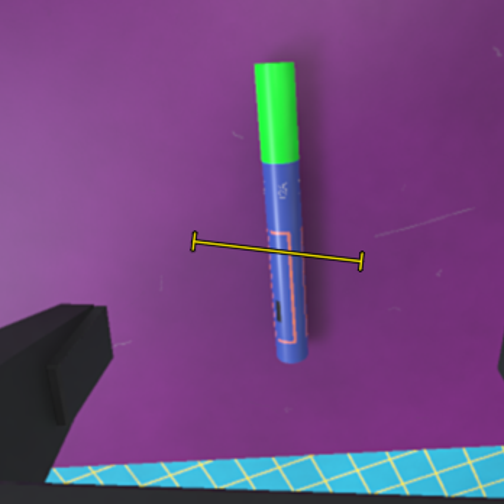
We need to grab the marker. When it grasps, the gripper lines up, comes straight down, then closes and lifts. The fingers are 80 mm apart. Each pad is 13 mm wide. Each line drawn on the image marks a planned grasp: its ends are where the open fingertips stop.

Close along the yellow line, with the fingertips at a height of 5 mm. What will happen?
It's held firmly, and lifts cleanly.
